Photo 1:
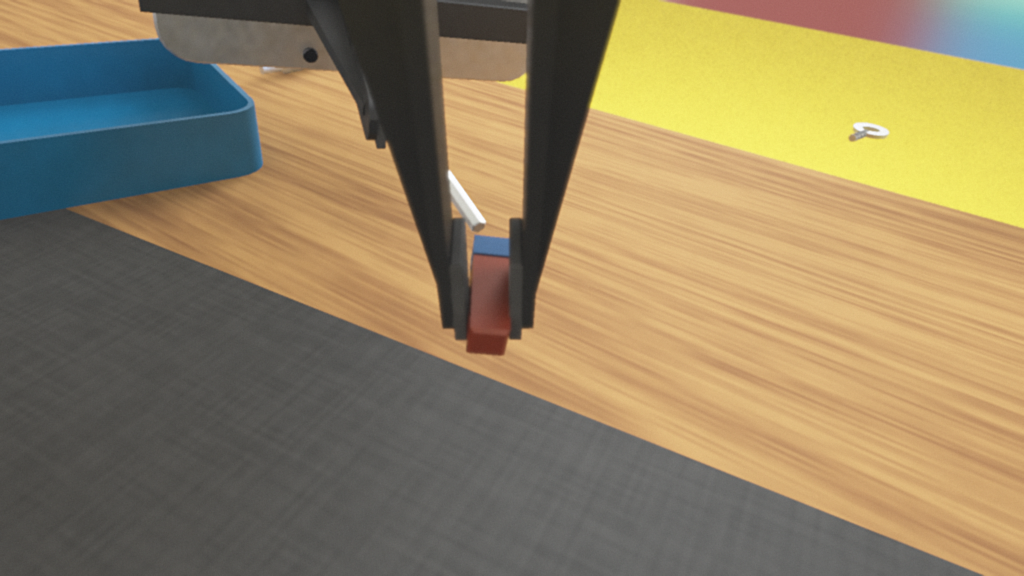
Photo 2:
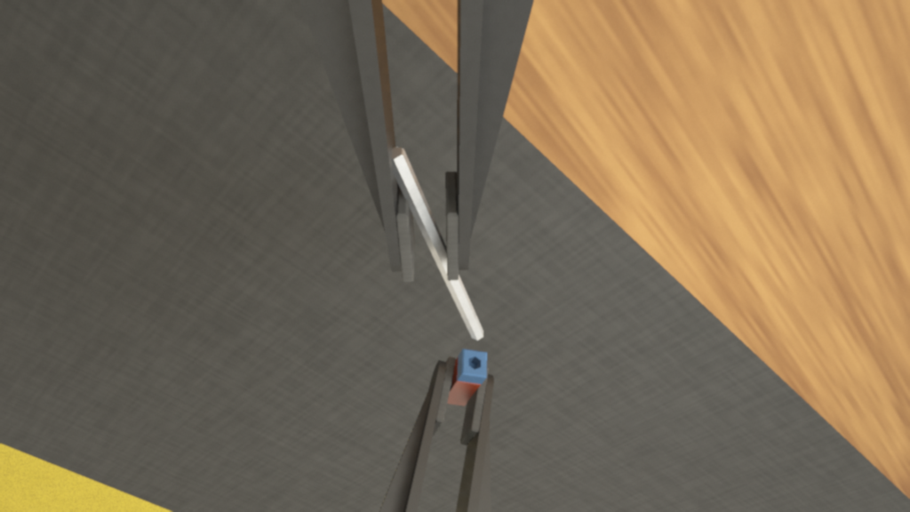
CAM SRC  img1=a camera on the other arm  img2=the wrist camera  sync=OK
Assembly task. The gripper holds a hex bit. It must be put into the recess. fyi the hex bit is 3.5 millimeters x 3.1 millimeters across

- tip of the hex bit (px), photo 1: (479, 227)
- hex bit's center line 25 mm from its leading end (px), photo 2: (454, 284)
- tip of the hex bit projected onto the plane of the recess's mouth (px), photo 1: (477, 259)
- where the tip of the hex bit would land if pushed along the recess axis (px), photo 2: (468, 349)
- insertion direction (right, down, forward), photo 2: [-0.25, 0.54, 0.80]
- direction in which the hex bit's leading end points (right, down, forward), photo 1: [0.48, 0.70, -0.53]
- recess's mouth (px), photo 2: (474, 362)
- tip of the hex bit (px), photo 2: (477, 334)
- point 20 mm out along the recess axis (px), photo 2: (497, 330)
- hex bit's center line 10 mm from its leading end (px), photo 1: (459, 198)
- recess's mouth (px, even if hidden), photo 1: (489, 248)
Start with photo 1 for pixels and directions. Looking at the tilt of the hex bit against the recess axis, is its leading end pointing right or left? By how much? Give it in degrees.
right, 28°
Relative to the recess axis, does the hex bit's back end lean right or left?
left
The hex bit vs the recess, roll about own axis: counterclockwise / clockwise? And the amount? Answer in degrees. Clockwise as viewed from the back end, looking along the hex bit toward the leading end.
counterclockwise, 2°
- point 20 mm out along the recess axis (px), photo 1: (491, 184)
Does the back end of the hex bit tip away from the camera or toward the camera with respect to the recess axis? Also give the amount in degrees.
toward, 2°
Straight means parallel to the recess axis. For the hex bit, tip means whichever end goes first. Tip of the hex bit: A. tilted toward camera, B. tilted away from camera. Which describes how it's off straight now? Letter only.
B
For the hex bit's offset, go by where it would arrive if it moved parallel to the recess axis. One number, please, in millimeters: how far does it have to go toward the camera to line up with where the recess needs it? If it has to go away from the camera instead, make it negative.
+3.4 mm
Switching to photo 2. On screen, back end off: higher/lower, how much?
Higher, 2°
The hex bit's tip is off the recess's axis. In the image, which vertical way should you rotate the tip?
Up
